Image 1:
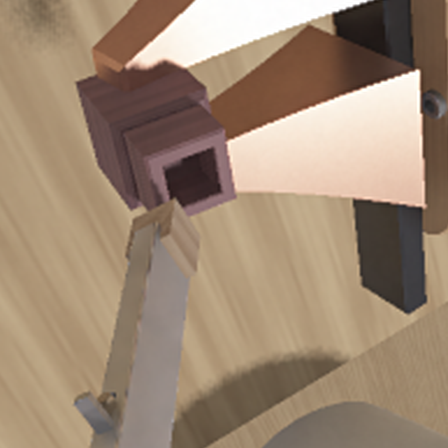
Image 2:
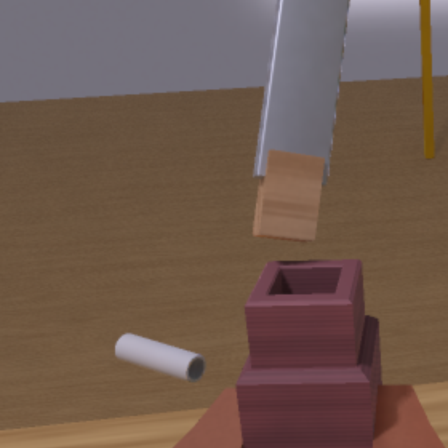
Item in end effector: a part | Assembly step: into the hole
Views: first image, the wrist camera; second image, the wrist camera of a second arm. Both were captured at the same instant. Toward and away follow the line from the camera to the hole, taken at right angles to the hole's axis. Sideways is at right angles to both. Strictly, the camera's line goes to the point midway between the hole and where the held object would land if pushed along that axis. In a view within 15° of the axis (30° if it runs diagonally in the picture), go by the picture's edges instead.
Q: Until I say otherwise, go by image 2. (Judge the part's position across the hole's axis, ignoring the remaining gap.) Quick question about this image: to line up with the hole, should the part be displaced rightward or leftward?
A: It should be displaced rightward.
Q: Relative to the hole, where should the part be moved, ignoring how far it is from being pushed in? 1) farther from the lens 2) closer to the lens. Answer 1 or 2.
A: 2
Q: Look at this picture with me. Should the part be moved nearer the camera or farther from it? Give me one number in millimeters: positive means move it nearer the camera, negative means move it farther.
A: +6.3 mm
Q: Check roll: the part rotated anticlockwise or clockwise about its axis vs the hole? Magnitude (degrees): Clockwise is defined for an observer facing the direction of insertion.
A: anticlockwise, 19°
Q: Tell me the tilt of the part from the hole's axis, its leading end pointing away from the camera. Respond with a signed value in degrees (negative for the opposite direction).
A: -24
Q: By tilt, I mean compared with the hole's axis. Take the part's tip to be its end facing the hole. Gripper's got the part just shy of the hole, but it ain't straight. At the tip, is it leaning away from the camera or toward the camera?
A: Toward
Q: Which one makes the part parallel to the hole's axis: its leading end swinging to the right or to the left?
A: right
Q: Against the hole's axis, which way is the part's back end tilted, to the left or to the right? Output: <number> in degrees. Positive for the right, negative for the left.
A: +12
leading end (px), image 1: (167, 226)
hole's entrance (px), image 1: (193, 179)
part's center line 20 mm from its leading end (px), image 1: (153, 309)
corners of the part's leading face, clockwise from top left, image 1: (133, 217), (175, 196), (200, 234), (158, 254)
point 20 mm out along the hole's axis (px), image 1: (257, 256)
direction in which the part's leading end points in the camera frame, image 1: [0.01, -0.52, 0.85]
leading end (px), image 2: (282, 238)
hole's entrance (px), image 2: (306, 279)
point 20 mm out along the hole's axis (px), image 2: (291, 105)
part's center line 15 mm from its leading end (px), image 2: (298, 116)
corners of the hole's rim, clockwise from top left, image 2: (280, 266), (342, 265), (334, 292), (267, 294)
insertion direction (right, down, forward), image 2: [0.03, 0.95, 0.31]
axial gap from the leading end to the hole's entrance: 2.8 mm
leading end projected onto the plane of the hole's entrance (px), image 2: (284, 260)
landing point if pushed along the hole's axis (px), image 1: (159, 216)
